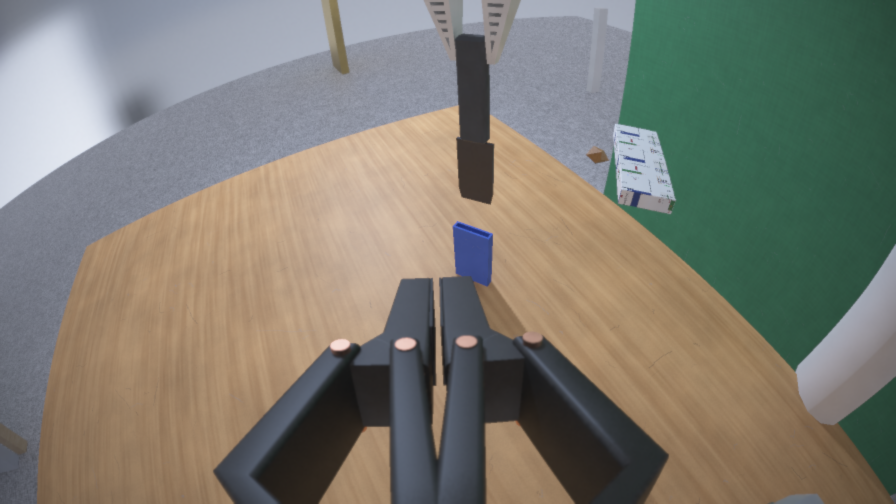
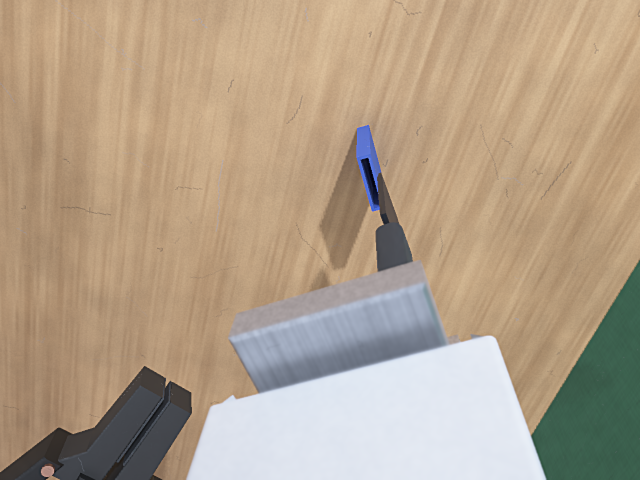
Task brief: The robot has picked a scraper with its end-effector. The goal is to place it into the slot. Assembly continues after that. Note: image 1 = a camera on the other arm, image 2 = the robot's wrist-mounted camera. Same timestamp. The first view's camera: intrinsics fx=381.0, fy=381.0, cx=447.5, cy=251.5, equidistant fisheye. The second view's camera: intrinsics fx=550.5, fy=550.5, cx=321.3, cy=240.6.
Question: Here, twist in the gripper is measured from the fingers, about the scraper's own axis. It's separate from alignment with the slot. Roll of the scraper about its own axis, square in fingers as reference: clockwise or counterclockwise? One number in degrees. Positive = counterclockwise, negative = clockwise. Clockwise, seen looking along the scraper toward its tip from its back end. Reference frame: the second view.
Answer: 0
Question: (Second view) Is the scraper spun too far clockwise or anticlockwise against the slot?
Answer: anticlockwise
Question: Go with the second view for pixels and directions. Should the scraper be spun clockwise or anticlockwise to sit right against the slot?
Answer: clockwise
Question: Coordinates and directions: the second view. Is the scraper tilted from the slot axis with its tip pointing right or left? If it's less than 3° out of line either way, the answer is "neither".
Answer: neither
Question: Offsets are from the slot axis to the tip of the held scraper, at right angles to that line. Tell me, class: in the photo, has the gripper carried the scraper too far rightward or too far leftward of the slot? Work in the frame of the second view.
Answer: It has carried it too far rightward.
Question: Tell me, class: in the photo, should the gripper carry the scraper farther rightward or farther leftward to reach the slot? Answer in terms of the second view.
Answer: It should carry it farther leftward.
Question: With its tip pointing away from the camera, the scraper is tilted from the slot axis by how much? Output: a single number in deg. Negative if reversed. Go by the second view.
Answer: 0
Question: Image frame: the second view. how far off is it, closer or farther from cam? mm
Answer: closer, 2.1 mm
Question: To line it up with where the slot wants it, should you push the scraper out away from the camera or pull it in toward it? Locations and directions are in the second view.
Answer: Push out
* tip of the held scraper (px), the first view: (476, 200)
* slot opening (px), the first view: (472, 229)
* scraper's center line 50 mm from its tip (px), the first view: (474, 128)
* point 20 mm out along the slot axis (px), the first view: (472, 205)
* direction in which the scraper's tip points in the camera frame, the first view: [0.06, 0.71, 0.70]
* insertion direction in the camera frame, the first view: [0.06, 0.71, 0.70]
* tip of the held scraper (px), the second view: (387, 194)
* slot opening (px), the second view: (371, 183)
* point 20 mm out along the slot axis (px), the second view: (372, 201)
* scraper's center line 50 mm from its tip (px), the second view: (394, 253)
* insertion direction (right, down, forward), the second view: [0.06, -0.46, 0.89]
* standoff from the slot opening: 18.8 mm
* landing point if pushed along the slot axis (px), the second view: (385, 177)
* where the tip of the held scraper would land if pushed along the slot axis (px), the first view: (476, 223)
